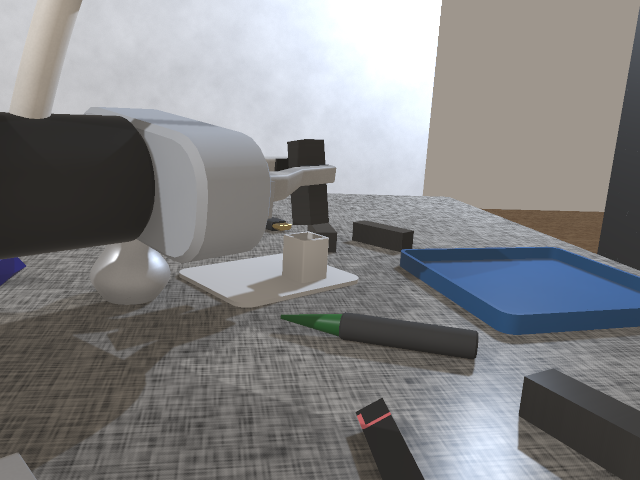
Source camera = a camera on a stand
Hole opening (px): [306, 236]
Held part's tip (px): [310, 223]
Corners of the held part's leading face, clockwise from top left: [292, 225], [310, 222], [329, 222], [310, 225]
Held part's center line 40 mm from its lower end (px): [306, 156]
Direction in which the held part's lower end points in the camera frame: [0.06, 0.99, 0.10]
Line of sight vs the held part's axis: 86°
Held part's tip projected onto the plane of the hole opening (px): [310, 237]
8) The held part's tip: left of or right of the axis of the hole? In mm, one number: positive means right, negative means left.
+2
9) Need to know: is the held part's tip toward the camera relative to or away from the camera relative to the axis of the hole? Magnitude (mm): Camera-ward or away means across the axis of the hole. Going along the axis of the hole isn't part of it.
Hard to tell from this view: somewhere between 7 mm toward and 5 mm away. I'd look again from closer, or from another side.
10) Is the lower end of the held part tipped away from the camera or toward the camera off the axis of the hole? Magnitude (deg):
Toward, 7°
